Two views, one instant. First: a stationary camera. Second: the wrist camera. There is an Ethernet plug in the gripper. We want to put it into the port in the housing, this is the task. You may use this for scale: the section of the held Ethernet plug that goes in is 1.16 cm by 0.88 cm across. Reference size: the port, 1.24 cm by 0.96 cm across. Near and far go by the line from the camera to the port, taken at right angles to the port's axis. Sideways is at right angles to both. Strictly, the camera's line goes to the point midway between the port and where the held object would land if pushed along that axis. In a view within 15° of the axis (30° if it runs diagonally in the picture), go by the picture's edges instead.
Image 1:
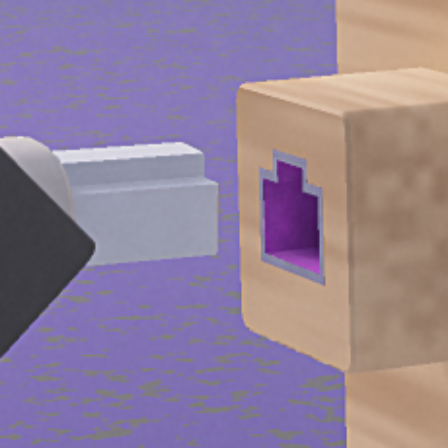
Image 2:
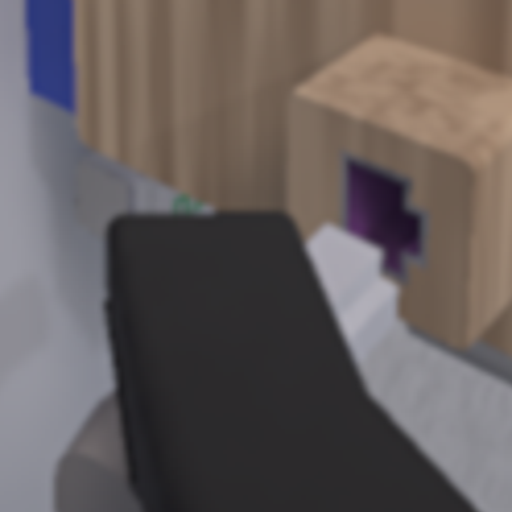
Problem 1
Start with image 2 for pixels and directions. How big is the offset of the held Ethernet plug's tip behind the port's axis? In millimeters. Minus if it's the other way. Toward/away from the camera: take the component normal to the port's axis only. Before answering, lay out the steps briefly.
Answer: Image 2: tip at (351, 279), port at (374, 216)
Image 1: tip at (193, 205), port at (291, 225)
Let g be the gap along the axis, d the offset away from image 2's camera, and s the offset downward in image 2
s ≈ 3.2 mm
In image 2 it looks 6.5 mm out along the axis: 0.68 g + 0.73 d - 0.01 s = 6.5
In image 1 it looks 8.8 mm out along the axis: 0.91 g - 0.29 d - 0.3 s = 8.8
Solving: g = 10.5 mm, d = -0.8 mm
So: -0.8

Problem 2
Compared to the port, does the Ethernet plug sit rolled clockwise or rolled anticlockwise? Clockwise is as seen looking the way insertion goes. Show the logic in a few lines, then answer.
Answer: Across its tip, its midline runs from (316, 261) to (388, 299)
Matched to the port, that would run from (316, 263) to (388, 297)
So it's rolled about 4° clockwise
So: Clockwise

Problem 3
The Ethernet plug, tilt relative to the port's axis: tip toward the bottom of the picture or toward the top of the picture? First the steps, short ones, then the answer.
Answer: Tip at (351, 279)
30 mm back along its center line: (194, 440)
If it were straight, that would be at (188, 431)
The difference has a component of 10.7 px toward the bottom of the picture
At about 11.85 px/mm, that's 10.7 / 11.85 = 0.9 mm
Its back end leans asin(0.9 / 30) = 2° that way, so its tip points toward the top of the picture
So: Up

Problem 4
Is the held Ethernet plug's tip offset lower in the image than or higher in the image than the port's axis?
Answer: Lower
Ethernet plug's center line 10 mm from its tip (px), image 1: (93, 213)
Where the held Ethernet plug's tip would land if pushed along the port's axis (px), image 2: (398, 236)
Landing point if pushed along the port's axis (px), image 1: (295, 194)
